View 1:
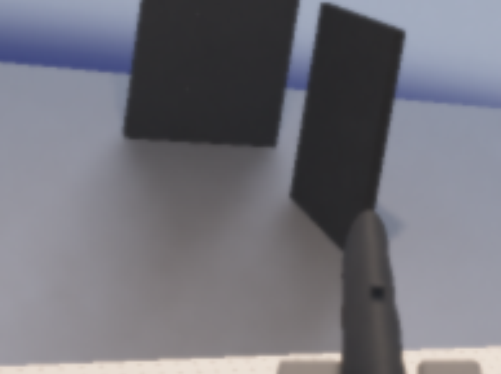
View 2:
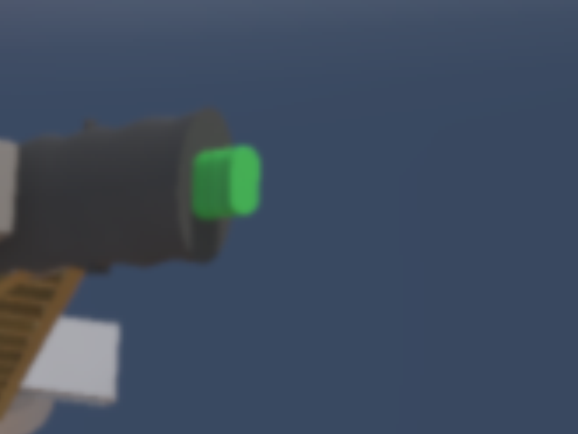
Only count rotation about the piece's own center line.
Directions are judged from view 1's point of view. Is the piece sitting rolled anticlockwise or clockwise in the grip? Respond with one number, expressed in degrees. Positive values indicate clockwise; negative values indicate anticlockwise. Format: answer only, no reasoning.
4.3

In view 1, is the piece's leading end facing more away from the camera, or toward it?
Away
